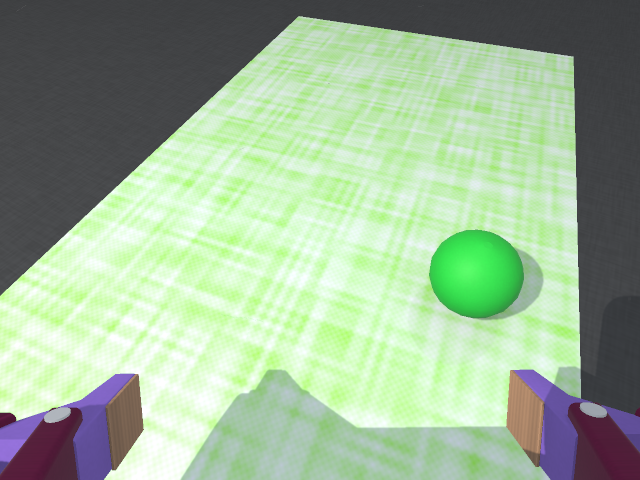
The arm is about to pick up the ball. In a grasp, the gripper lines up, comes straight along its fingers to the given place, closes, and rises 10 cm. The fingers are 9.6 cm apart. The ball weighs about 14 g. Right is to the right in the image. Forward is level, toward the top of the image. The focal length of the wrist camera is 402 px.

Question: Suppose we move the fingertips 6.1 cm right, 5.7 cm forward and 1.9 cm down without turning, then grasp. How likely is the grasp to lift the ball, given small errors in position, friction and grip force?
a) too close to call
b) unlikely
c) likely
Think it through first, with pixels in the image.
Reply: Open fingertips: (357, 268) and (605, 266)
Their height above the table: 2.4 cm
Way in: clear.
The fingers overlap it by 1.3 cm from their tips.
Width at the pads: 3.2 cm
Once gripped, the pads press on it about 20° from head-on.
Weight: about 14 g
Center of mass: (474, 273)
The pads can hold that.
Answer: c

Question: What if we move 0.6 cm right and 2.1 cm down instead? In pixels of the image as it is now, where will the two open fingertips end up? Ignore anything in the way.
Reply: (186, 425) and (504, 422)
